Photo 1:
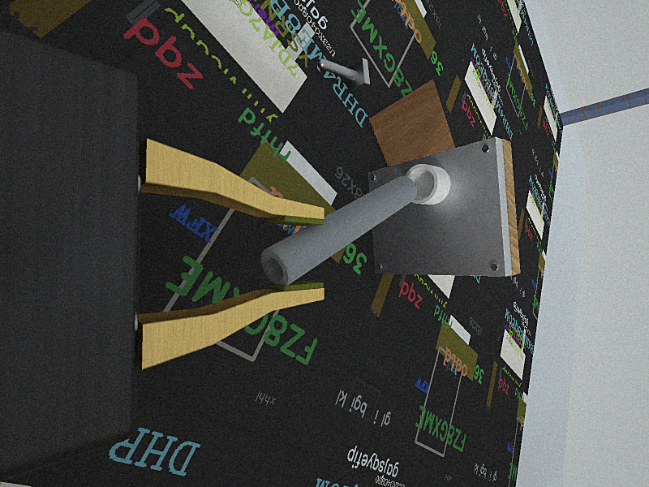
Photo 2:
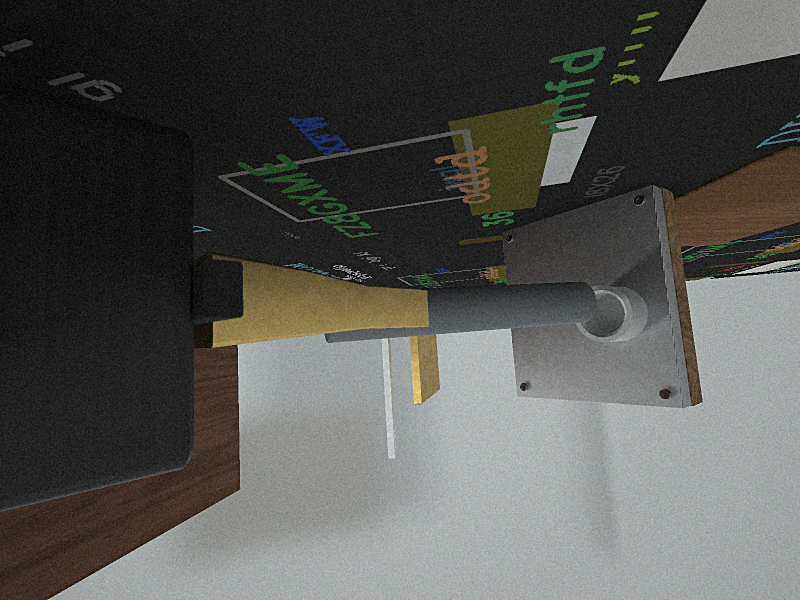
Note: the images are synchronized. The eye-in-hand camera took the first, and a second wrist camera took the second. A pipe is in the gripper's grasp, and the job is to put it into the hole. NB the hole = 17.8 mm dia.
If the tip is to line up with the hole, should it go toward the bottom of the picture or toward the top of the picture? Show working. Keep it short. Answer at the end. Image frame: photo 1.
Tip at (403, 189), hole at (419, 183)
Gap along the axis ≈ 9.8 mm
Pushed straight in, it lands at (412, 190)
Its miss has a component of 7.8 px toward the bottom of the picture
Scale that way ≈ 1.62 px/mm
Offset = 7.8 / 1.62 = 4.8 mm
Answer: Up
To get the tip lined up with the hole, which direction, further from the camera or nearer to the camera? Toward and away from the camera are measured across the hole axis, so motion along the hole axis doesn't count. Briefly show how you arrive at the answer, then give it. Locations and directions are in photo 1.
Photo 1: tip at (403, 189), hole at (419, 183)
Photo 2: tip at (580, 302), hole at (601, 313)
Let g be the gap along the axis, d the offset away from photo 1's camera, and s the offset downward in photo 1
s ≈ 4.8 mm
In photo 1 it looks 8.5 mm out along the axis: 0.53 g + 0.85 d - 0.02 s = 8.5
In photo 2 it looks -4.9 mm across the axis (down is positive): -0.98 d - 0.19 s = -4.9
Solving: g = 9.7 mm, d = 4.1 mm
Answer: Nearer
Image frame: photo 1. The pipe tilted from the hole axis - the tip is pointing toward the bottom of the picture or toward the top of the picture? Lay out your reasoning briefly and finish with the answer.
Tip at (403, 189)
50 mm back along its center line: (356, 218)
If it were straight, that would be at (347, 183)
The difference has a component of 33.5 px toward the bottom of the picture
At about 1.96 px/mm, that's 33.5 / 1.96 = 17.1 mm
Its rear end leans asin(17.1 / 50) = 20° that way, so its tip points toward the top of the picture
Answer: Up
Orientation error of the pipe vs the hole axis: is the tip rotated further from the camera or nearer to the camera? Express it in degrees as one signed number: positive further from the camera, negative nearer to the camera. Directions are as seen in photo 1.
+8
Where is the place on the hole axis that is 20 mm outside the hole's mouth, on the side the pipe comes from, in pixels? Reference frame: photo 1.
(400, 181)
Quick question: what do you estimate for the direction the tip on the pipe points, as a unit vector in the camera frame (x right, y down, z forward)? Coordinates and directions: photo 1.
[0.65, -0.40, 0.65]
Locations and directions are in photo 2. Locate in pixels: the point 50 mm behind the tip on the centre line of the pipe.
(474, 308)
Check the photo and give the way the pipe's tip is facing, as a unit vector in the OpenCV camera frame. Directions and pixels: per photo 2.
[0.95, -0.05, 0.30]
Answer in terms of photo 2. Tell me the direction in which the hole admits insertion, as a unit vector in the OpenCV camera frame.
[0.78, 0.02, 0.62]
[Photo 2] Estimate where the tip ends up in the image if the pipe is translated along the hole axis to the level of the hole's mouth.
(592, 302)
